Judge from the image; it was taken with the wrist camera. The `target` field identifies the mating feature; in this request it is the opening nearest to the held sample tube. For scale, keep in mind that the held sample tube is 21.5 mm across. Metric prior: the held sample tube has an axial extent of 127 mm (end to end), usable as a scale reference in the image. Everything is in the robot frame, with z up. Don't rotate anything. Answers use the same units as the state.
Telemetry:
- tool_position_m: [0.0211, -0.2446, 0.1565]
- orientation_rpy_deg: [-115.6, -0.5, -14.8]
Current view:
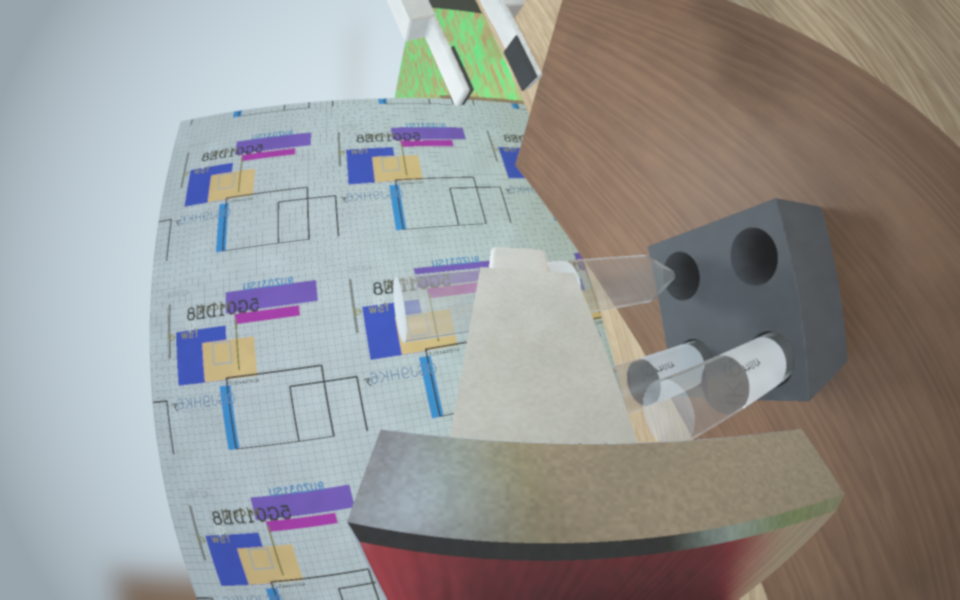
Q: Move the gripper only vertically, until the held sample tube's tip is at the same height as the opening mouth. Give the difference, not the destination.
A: [0.0000, 0.0000, -0.0074]
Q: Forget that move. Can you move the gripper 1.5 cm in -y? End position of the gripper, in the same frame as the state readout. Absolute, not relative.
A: [0.0211, -0.2596, 0.1565]
